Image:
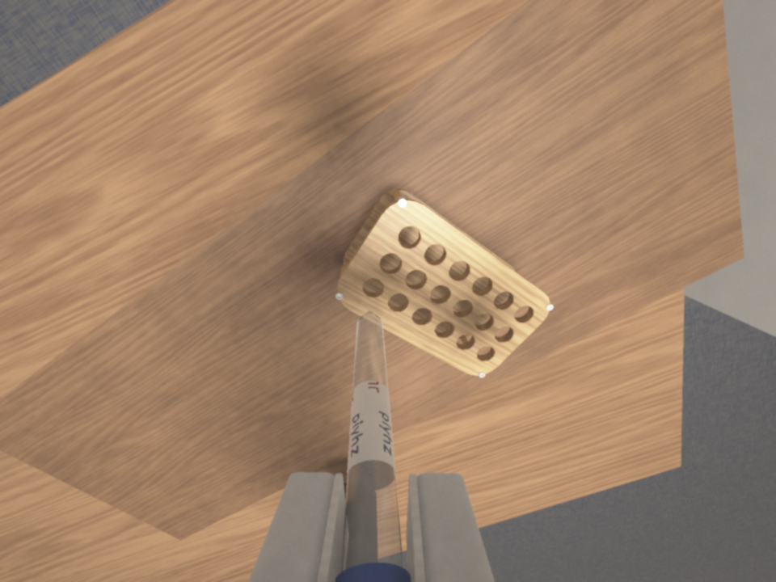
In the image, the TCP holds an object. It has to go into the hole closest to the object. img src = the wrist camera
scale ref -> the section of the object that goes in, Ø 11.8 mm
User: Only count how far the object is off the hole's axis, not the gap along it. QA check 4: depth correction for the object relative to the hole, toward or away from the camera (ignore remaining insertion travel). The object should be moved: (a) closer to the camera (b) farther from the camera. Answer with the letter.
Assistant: b
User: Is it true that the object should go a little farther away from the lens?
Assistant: Yes
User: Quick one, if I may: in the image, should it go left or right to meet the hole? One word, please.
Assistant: right
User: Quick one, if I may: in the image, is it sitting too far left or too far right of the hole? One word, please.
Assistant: left
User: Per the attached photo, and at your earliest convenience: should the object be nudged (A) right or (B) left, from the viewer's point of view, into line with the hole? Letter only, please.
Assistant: A
